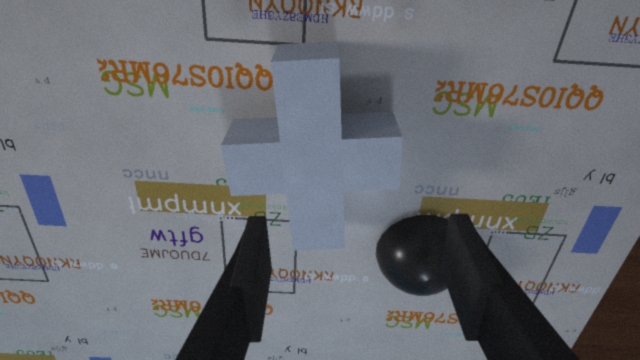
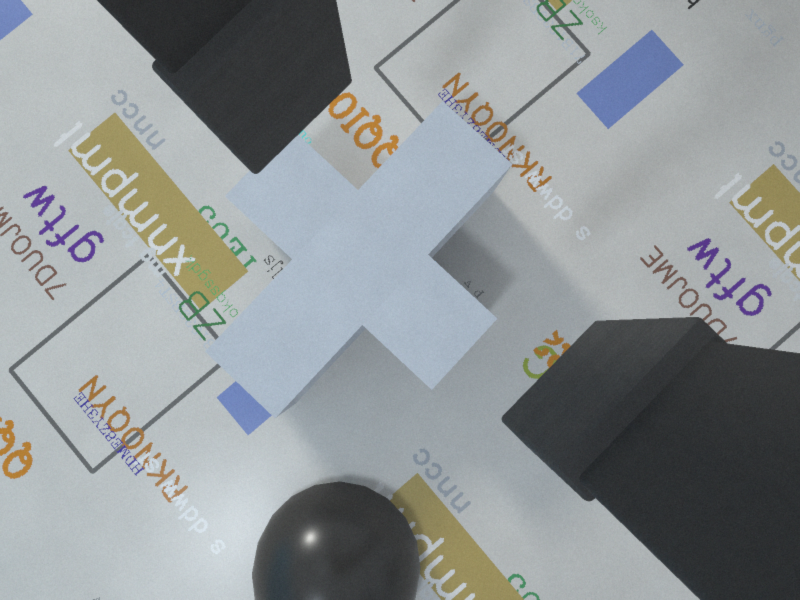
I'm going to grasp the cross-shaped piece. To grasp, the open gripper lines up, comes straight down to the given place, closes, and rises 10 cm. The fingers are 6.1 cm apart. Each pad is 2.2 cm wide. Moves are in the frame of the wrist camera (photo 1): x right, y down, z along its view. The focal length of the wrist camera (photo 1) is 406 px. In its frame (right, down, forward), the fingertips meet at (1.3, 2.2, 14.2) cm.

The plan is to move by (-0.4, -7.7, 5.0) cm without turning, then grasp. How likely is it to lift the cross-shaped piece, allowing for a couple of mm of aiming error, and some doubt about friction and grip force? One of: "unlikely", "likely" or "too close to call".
too close to call

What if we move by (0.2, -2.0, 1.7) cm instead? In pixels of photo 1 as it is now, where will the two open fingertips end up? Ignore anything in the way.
(280, 184) and (435, 182)

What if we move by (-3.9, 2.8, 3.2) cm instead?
(189, 296) and (330, 294)

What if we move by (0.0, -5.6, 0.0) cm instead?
(269, 83) and (444, 80)
